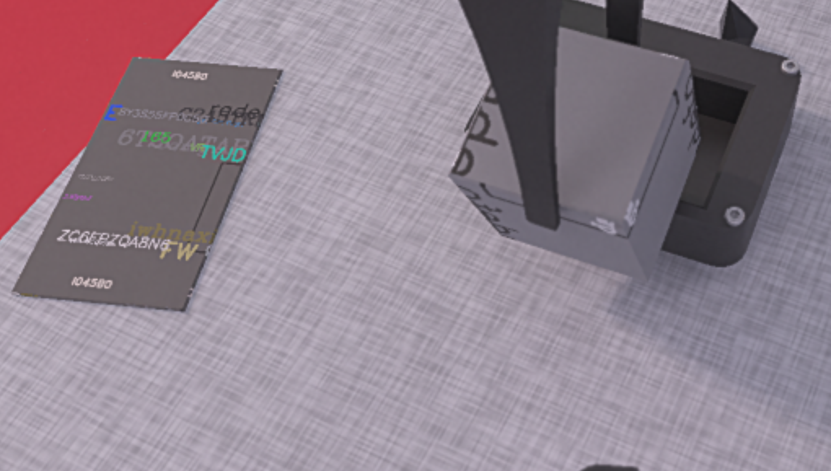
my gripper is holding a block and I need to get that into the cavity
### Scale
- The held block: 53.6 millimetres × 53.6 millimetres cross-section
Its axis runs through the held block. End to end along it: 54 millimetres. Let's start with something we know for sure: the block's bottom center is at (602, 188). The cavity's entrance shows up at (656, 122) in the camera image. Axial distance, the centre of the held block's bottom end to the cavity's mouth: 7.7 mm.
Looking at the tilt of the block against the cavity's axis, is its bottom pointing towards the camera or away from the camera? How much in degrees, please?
10 degrees away

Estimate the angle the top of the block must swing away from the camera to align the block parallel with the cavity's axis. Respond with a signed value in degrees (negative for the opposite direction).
10

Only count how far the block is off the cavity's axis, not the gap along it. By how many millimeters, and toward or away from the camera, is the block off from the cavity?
32.2 mm toward the camera.

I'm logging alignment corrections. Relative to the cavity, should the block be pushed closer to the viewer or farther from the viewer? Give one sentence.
It should be pushed farther from the viewer.

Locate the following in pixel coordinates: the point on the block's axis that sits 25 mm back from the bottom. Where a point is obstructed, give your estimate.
(587, 158)

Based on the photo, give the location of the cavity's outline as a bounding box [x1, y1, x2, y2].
[558, 50, 749, 203]

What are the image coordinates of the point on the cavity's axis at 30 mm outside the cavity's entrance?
(655, 68)

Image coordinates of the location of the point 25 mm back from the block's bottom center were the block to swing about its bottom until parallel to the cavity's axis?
(596, 144)

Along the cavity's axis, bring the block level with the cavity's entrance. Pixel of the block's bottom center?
(603, 200)

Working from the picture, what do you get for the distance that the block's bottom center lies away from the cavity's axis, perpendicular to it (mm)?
38.3
